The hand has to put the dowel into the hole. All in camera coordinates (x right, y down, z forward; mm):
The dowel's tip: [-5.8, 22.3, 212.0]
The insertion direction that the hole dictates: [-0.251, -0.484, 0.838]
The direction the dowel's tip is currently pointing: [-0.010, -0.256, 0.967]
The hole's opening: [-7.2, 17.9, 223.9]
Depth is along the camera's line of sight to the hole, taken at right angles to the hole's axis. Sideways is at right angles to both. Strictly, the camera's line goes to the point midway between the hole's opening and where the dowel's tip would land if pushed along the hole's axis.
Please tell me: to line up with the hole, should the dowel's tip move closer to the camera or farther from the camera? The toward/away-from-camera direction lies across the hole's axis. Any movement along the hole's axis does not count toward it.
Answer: farther

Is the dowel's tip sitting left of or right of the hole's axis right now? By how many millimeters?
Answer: left, 1.1 mm

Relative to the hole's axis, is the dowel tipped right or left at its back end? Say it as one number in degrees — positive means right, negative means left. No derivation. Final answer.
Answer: -8

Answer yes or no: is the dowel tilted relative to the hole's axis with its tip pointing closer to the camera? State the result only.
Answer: no
